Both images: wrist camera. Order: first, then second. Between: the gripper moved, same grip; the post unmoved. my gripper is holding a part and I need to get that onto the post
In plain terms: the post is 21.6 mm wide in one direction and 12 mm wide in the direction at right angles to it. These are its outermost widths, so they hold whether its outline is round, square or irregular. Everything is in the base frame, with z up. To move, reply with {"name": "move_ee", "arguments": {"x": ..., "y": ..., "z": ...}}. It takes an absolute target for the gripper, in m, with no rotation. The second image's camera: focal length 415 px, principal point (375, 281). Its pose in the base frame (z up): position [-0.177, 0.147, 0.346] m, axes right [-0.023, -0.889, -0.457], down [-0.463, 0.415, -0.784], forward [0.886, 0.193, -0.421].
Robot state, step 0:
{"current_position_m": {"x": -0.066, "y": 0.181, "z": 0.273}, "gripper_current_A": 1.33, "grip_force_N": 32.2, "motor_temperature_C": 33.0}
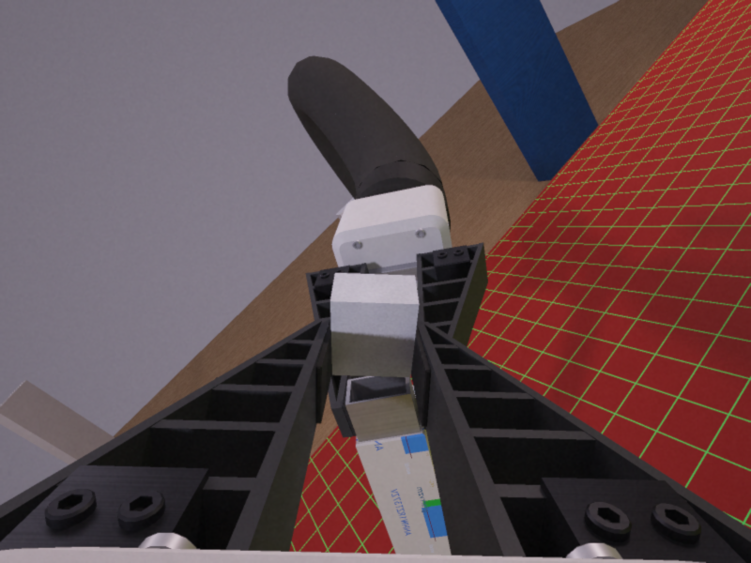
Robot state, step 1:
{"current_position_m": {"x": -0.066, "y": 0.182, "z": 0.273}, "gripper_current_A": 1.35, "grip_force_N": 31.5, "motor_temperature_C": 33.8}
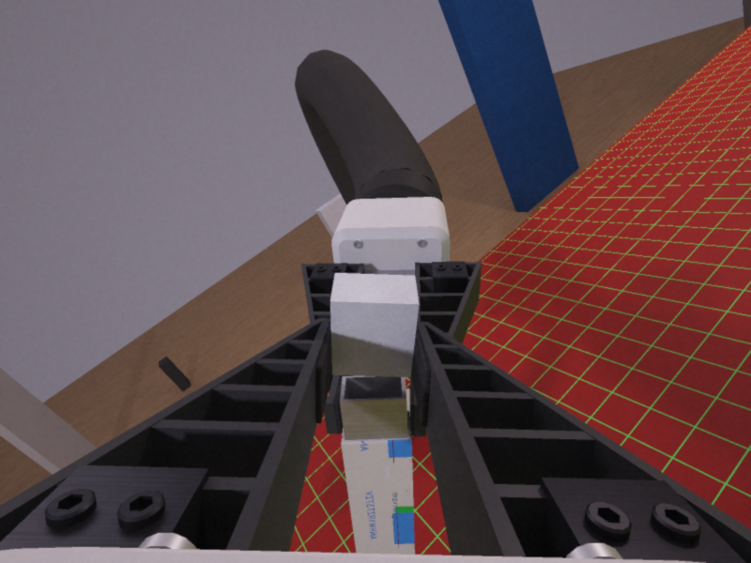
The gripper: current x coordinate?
-0.066
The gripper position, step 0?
{"x": -0.066, "y": 0.181, "z": 0.273}
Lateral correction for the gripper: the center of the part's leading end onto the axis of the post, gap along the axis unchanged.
{"name": "move_ee", "arguments": {"x": -0.069, "y": 0.182, "z": 0.273}}
